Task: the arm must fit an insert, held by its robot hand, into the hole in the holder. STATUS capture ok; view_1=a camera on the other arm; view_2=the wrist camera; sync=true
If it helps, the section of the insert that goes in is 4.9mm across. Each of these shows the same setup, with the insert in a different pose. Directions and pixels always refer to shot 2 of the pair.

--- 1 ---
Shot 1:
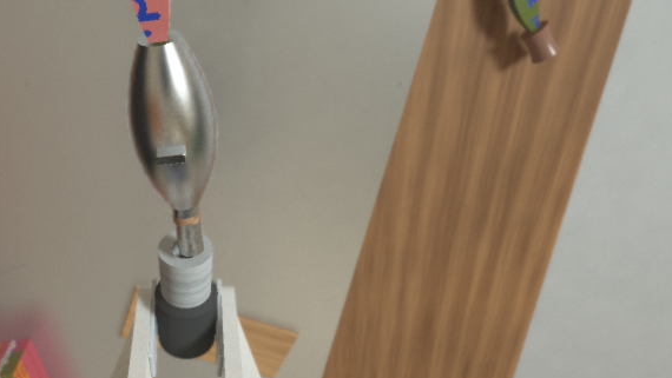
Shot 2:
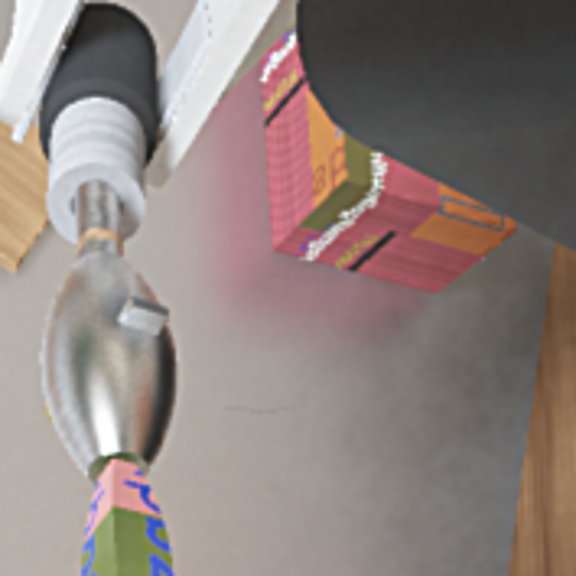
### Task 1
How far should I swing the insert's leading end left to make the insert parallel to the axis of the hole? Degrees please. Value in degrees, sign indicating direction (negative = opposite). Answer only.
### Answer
-5

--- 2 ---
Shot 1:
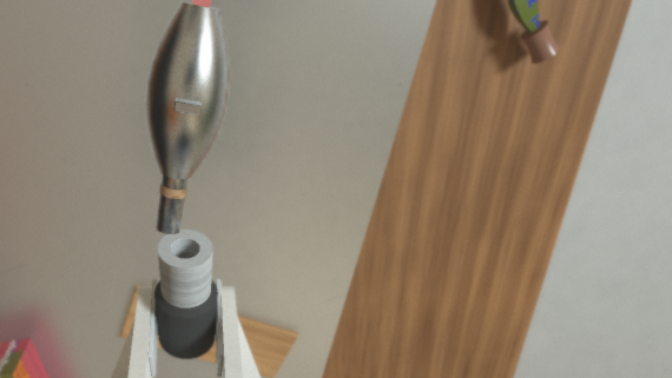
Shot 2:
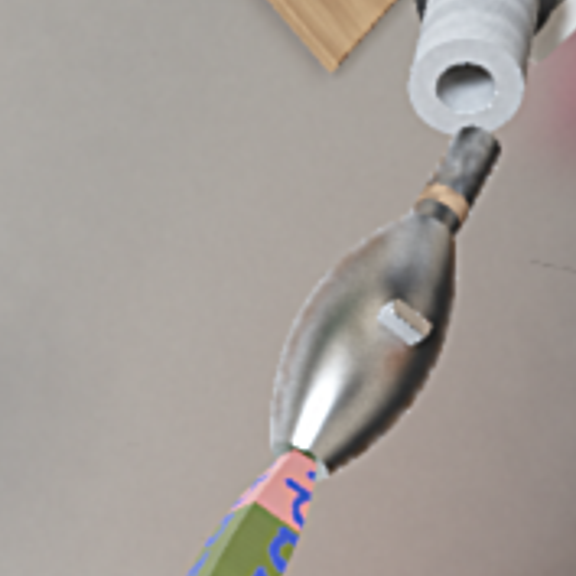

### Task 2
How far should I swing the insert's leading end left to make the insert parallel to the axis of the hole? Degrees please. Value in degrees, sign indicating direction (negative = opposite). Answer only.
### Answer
+16
